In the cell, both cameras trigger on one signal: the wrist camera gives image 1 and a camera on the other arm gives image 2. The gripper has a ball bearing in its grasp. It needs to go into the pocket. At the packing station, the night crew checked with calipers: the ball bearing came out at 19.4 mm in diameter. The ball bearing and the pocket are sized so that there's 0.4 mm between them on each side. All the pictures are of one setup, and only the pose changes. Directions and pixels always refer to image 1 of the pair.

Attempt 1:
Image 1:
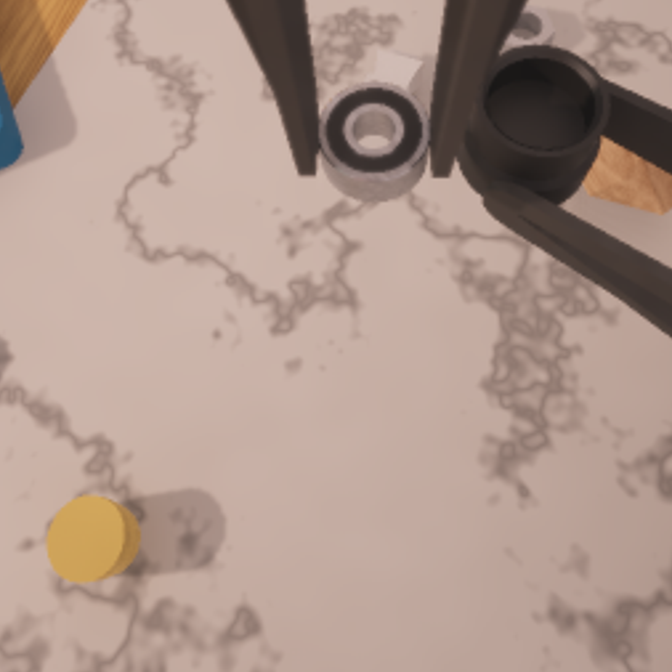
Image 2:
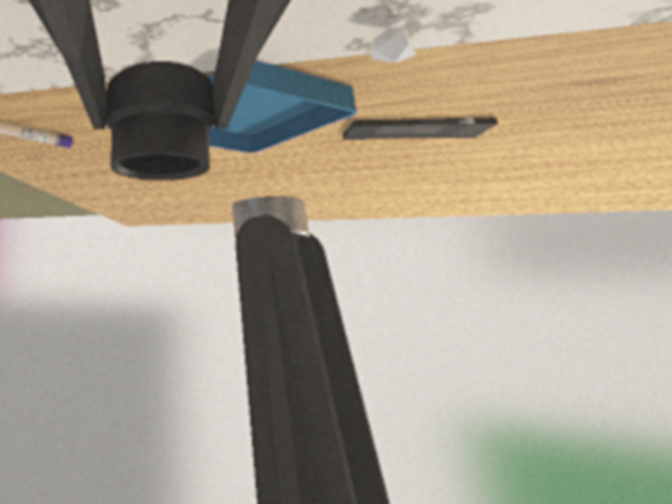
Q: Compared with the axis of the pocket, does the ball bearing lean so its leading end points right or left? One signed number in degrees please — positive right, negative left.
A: 0.3
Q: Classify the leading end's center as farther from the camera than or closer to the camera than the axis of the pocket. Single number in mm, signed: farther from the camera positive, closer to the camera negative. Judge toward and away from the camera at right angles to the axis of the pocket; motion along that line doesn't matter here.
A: -21.0

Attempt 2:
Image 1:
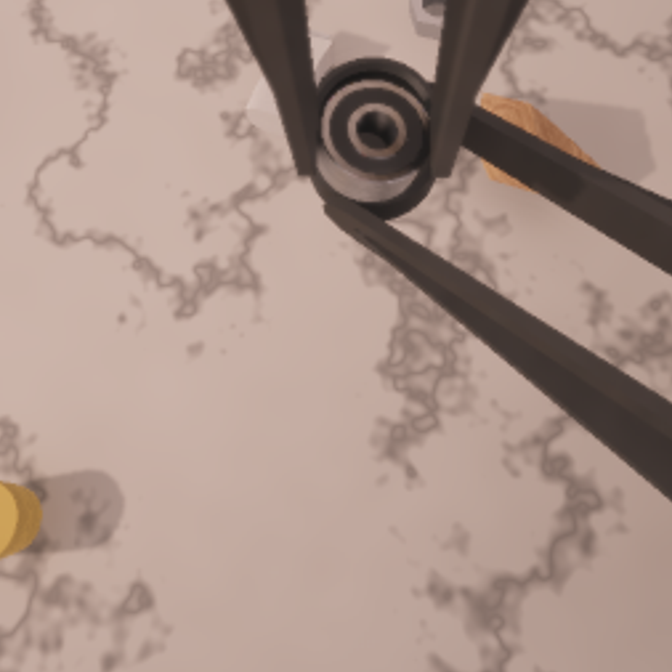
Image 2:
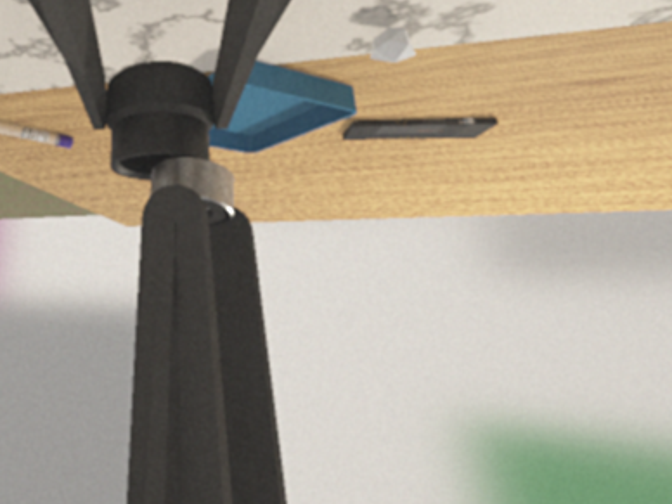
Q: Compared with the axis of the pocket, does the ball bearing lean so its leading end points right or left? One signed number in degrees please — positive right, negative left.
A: -10.5
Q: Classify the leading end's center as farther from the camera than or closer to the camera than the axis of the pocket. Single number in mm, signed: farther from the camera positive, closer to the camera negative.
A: -8.8
